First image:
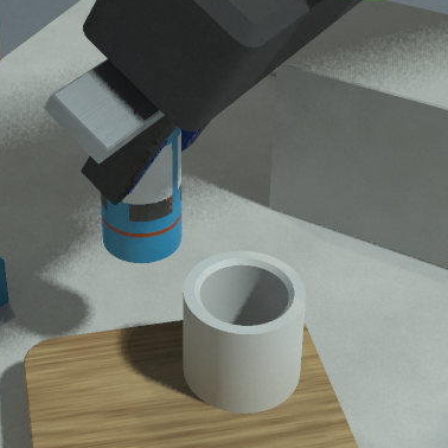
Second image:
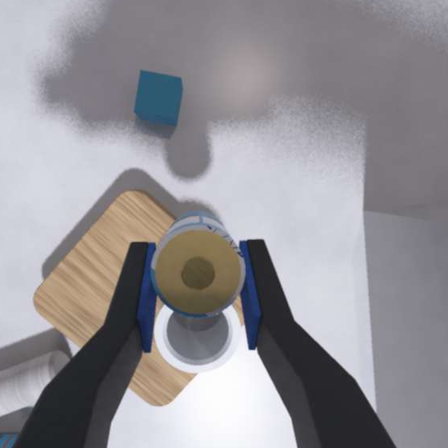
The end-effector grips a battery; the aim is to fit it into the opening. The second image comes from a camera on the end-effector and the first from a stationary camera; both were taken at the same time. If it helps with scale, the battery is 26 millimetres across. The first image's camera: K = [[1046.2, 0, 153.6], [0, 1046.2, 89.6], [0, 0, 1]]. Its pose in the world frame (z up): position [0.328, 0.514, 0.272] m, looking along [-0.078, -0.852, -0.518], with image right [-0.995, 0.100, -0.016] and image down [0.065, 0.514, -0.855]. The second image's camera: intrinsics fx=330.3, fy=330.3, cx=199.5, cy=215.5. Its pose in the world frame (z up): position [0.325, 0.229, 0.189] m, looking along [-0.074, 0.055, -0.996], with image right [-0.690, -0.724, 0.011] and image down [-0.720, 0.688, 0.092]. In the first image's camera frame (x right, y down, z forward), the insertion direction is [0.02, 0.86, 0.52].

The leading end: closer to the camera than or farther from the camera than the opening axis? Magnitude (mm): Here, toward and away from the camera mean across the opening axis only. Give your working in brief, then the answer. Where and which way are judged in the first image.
The first image: leading end at [142, 238], opening at [244, 290]
The second image: leading end at [197, 241], opening at [197, 332]
Let g be the gap along the axis, d the offset away from the first image's camera, and s the offset to the right in the first image
s ≈ -32.6 mm
In the first image it looks 15.1 mm out along the axis: 0.74 g + 0.67 d + 0.04 s = 15.1
In the second image it looks -36.2 mm out along the axis: 0.42 g - 0.53 d + 0.74 s = -36.2
Solving: g = 0.9 mm, d = 23.5 mm
Answer: 23.5 mm farther
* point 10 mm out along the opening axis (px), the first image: [245, 265]
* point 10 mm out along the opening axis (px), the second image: [197, 342]
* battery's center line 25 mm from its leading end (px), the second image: [197, 253]
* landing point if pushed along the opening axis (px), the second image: [197, 241]
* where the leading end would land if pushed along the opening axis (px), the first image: [142, 240]
